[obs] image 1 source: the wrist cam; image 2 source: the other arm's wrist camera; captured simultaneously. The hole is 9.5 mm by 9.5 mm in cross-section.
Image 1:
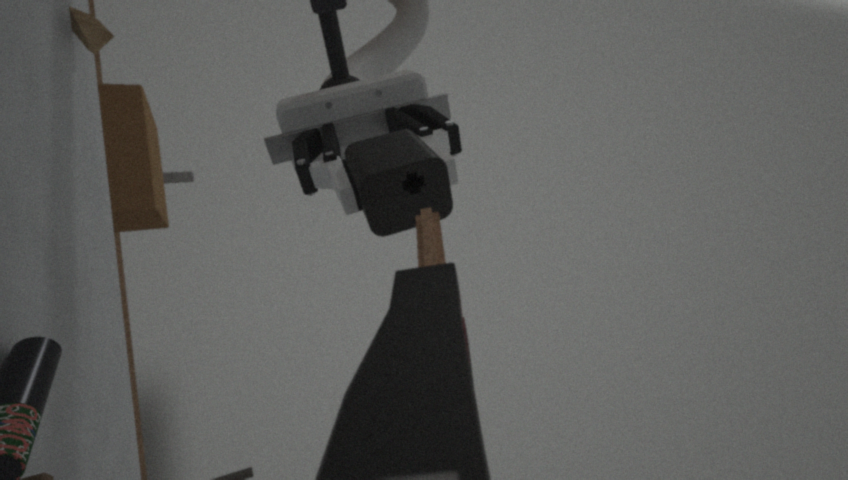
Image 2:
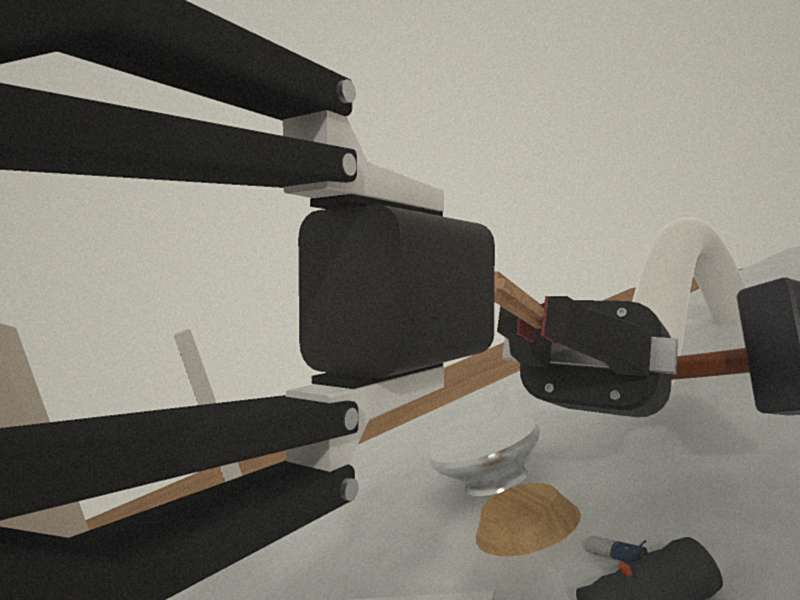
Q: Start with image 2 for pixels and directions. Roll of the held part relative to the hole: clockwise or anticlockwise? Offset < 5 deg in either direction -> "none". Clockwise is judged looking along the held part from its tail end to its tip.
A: none
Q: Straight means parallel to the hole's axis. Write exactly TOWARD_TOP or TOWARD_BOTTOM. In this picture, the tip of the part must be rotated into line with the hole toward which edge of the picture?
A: TOWARD_BOTTOM
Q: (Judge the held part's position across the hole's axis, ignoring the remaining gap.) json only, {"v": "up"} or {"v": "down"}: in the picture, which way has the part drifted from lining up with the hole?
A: {"v": "down"}
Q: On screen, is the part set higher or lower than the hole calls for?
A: lower
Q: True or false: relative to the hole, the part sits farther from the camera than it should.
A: True
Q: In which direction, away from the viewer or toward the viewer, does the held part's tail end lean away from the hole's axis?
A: Away
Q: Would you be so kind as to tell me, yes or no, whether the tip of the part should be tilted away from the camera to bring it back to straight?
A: Yes
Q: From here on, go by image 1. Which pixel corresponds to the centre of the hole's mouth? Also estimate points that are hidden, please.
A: (413, 183)
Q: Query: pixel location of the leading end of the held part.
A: (427, 217)
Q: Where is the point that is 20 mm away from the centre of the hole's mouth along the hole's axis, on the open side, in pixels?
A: (427, 201)
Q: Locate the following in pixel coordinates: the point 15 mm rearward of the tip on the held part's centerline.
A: (429, 239)
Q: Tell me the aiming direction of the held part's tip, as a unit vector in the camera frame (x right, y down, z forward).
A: [-0.05, -0.56, 0.83]
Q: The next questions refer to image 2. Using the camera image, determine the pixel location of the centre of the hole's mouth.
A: (468, 277)
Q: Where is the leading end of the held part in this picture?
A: (491, 283)
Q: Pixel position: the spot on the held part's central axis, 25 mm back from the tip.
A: (514, 299)
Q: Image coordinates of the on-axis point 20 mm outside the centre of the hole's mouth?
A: (496, 277)
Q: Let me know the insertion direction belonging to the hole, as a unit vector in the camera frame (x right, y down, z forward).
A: [-0.55, 0.03, -0.83]
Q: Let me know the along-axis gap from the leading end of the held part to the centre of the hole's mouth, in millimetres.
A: 25
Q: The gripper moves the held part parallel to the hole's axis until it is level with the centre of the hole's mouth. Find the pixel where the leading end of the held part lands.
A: (456, 284)
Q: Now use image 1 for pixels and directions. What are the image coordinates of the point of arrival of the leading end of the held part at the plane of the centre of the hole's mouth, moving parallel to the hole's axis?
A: (411, 193)
